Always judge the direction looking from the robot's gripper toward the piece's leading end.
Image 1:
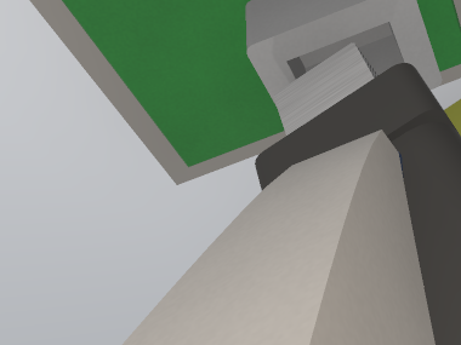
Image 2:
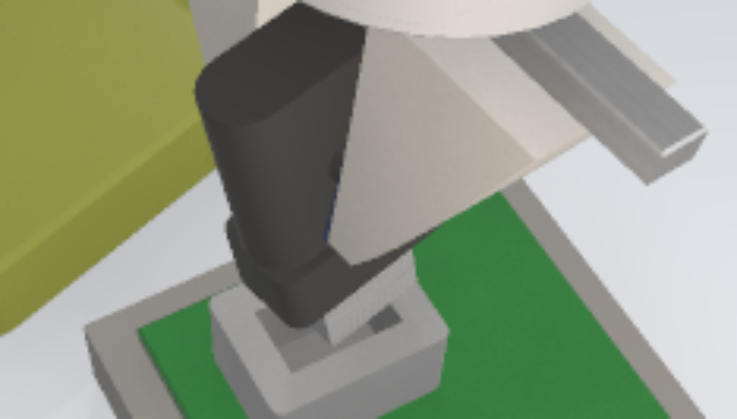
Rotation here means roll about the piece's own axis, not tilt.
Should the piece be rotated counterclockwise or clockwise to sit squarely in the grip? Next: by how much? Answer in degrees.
1° clockwise

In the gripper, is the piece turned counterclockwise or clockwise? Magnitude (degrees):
1° counterclockwise
